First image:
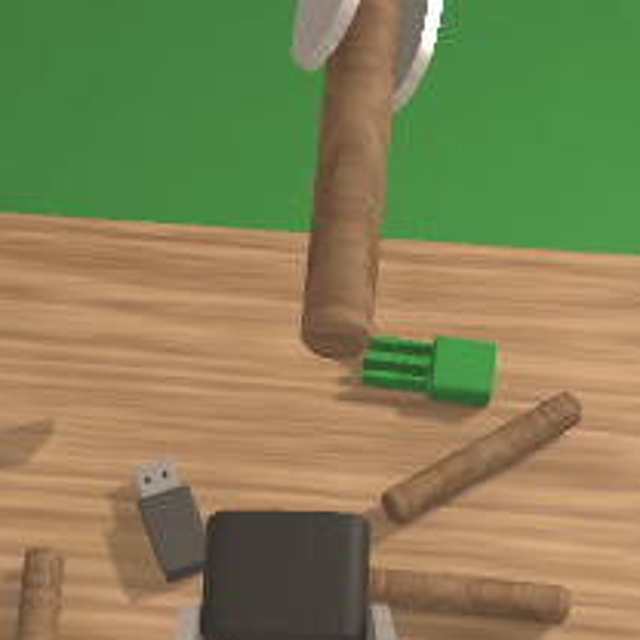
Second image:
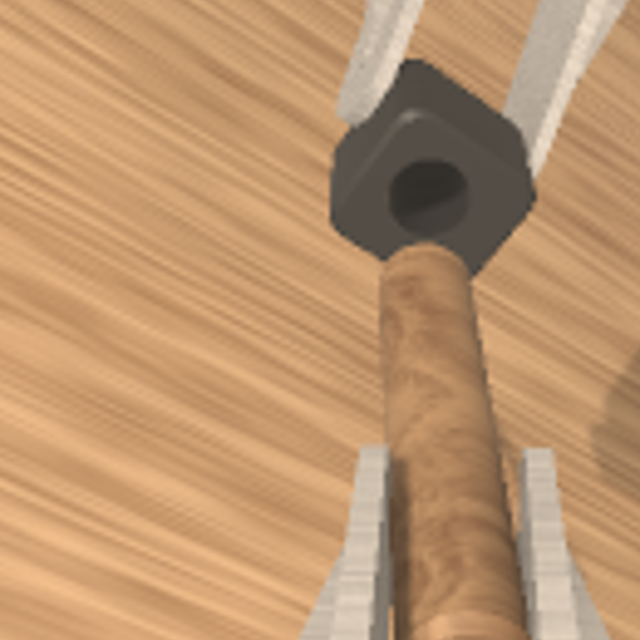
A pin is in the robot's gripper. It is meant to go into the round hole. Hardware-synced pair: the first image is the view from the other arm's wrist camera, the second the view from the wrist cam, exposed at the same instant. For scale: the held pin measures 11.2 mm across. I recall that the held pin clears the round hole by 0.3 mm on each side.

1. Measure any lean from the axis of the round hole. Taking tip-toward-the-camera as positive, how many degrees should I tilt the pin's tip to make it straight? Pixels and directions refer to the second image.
5 degrees
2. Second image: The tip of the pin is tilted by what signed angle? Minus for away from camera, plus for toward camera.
-5°
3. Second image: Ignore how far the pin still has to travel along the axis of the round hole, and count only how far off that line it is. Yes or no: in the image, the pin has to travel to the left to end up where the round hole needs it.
No
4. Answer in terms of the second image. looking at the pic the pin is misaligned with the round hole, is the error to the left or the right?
to the left
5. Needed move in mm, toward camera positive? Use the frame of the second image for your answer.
-4.6 mm
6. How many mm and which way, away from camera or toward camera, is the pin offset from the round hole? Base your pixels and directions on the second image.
4.6 mm toward the camera.
